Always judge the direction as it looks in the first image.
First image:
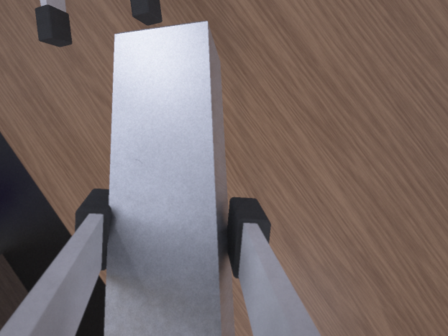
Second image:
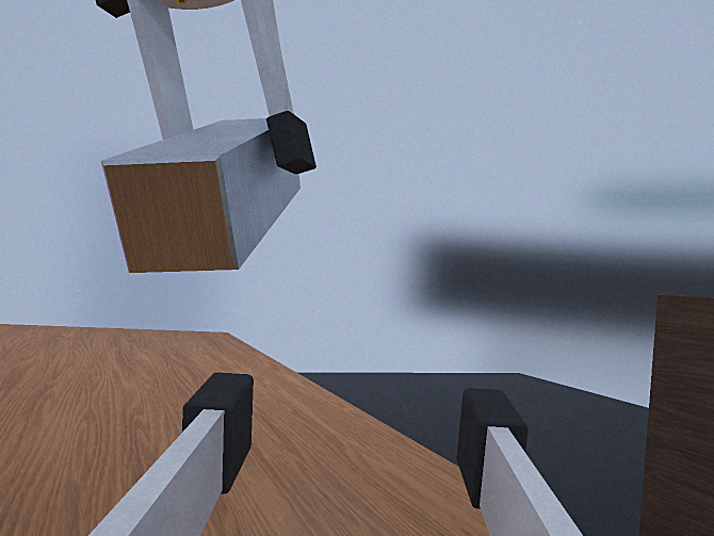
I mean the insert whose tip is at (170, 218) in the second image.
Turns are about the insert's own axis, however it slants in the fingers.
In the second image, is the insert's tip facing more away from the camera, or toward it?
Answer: Toward
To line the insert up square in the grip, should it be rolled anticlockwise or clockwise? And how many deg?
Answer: Clockwise, 14.8 deg
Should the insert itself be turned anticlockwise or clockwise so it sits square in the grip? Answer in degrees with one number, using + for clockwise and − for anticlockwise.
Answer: 14.8
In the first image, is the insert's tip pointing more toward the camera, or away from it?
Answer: Away
